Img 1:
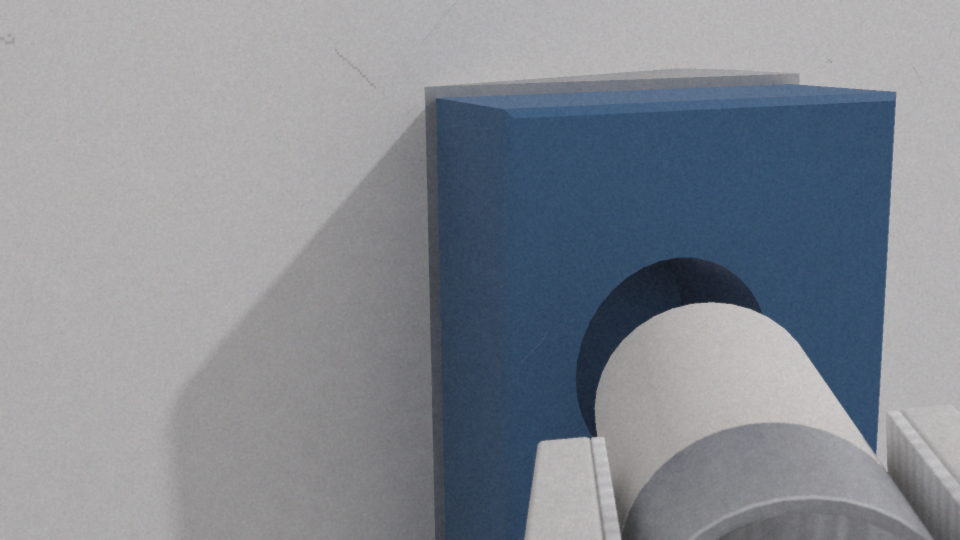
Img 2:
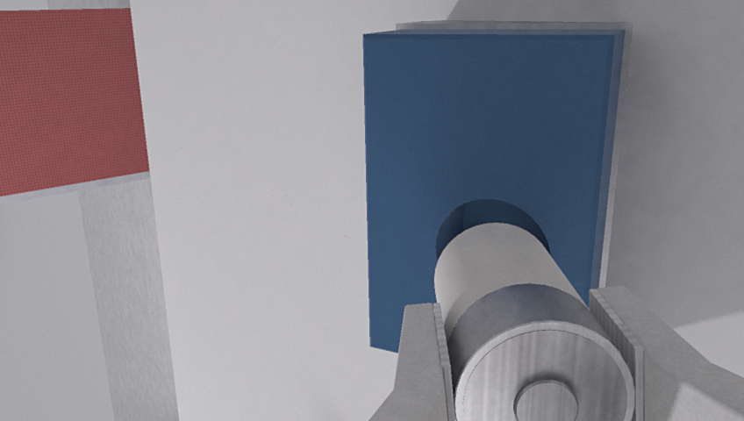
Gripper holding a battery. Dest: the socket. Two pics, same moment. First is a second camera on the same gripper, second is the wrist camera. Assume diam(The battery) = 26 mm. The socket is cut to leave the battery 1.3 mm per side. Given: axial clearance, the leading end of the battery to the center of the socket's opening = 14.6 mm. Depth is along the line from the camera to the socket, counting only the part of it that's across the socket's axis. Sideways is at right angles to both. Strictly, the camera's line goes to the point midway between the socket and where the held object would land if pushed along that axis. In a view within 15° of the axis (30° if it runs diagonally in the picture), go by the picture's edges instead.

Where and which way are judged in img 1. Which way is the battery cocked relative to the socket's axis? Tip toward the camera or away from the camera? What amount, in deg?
19° away

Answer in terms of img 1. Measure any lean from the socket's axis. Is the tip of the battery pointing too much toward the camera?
No

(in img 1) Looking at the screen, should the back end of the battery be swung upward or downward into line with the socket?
upward

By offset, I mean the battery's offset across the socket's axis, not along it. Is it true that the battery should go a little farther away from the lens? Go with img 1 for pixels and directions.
Yes
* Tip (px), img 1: [705, 407]
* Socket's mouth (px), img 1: [675, 365]
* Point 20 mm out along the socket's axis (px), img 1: [765, 411]
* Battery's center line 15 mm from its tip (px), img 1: [727, 461]
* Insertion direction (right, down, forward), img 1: [-0.36, -0.18, 0.91]
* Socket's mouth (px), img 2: [491, 255]
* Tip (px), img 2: [493, 278]
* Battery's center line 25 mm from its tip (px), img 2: [513, 328]
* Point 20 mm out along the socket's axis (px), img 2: [466, 287]
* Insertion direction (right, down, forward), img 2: [0.43, -0.29, 0.85]
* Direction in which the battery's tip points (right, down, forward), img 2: [0.04, -0.26, 0.97]
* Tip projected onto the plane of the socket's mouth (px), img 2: [509, 255]
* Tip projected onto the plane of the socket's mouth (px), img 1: [644, 374]
